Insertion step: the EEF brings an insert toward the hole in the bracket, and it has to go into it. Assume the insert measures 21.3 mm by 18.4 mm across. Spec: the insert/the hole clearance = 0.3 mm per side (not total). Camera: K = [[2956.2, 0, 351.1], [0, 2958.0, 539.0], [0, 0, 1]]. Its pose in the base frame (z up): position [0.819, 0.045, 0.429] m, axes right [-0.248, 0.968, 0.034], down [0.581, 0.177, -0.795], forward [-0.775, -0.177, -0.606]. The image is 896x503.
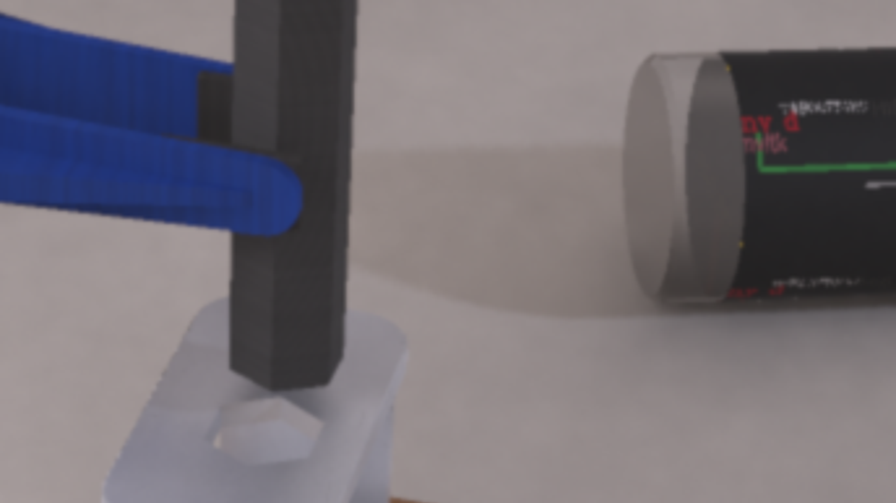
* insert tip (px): (286, 366)
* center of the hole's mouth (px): (264, 431)
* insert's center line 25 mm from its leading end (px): (289, 240)
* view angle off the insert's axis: 60 degrees
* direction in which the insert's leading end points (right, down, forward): [-0.04, 0.84, 0.55]
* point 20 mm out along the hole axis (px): (266, 335)
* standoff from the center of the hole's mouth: 5 mm
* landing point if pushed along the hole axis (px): (285, 391)
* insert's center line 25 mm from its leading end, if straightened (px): (289, 245)

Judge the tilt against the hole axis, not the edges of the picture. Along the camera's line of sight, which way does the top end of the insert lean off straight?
Away from the camera

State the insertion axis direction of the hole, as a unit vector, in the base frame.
[0.00, 0.00, -1.00]

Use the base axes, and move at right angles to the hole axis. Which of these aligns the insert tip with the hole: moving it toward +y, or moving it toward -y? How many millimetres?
0 mm

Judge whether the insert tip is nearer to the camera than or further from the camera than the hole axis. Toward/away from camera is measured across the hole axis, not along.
further

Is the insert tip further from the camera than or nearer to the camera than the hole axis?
further

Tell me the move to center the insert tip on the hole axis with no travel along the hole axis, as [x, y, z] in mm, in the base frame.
[12.9, -0.4, 0.0]

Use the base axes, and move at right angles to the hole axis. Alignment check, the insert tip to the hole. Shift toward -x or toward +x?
+x

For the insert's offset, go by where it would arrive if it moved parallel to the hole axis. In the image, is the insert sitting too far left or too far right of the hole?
Right

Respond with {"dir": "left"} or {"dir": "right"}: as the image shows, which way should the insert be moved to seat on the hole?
{"dir": "left"}
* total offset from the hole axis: 13 mm
